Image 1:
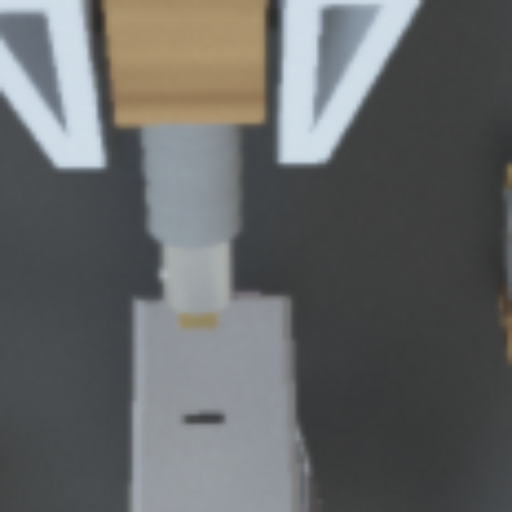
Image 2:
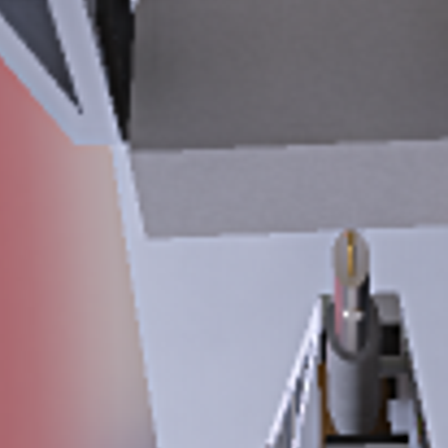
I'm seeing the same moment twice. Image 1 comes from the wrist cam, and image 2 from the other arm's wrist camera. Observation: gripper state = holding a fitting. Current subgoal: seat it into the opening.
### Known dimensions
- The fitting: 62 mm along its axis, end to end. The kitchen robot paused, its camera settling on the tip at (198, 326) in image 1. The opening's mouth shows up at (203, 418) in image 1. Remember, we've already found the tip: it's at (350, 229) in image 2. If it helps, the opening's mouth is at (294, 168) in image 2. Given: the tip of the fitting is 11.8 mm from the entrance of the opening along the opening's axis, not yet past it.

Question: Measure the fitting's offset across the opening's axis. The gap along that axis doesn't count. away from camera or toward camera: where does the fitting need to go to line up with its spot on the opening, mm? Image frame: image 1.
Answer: toward camera, 5.7 mm
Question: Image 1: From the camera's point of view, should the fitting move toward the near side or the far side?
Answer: Toward the near side.
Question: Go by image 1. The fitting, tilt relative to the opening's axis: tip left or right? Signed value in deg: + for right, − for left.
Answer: 0
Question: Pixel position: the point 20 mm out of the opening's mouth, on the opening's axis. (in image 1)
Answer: (200, 332)
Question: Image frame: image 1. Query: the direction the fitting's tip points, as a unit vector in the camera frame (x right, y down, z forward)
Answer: [-0.02, 0.63, 0.77]
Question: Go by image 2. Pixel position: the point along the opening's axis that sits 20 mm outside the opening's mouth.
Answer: (301, 268)
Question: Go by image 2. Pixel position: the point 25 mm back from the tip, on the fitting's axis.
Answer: (352, 339)
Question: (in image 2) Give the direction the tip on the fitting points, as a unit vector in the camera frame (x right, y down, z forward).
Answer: [0.01, -0.62, -0.79]
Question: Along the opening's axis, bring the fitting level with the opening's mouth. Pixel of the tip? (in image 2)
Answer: (349, 167)
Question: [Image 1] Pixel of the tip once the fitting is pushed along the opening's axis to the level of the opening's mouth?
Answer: (201, 376)
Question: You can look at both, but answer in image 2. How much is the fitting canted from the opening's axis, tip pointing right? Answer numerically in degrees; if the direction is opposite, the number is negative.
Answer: 0
